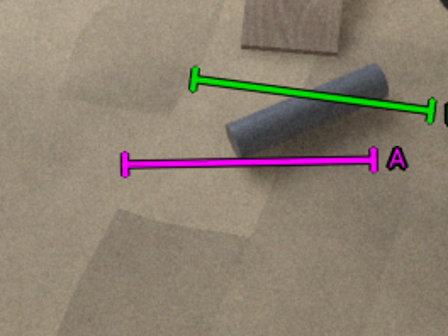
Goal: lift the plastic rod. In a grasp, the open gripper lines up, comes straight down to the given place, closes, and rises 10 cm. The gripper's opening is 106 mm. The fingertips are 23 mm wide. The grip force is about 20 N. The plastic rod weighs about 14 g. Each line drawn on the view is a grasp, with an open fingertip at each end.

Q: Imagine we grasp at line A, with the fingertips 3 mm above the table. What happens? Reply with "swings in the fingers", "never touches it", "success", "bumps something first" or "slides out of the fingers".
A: slides out of the fingers
